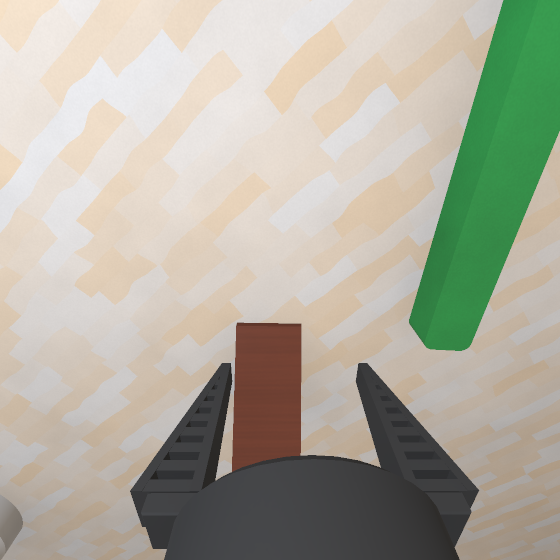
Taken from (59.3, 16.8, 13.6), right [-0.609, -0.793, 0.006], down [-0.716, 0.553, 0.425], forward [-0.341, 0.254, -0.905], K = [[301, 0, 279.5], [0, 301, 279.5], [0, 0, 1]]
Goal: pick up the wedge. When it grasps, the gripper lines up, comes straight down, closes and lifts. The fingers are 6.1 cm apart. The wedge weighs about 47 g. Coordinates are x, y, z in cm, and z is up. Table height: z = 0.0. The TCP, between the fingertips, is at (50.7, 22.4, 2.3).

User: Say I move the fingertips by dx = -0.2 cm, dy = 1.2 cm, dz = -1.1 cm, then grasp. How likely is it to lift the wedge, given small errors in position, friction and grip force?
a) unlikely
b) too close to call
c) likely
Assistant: c

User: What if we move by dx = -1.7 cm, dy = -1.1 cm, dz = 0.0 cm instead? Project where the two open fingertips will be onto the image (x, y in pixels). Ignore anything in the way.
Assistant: (270, 382) and (393, 382)

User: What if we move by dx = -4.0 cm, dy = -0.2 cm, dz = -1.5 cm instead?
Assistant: (284, 394) and (389, 394)

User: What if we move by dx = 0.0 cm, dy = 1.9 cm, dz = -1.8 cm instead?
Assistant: (210, 365) and (320, 365)
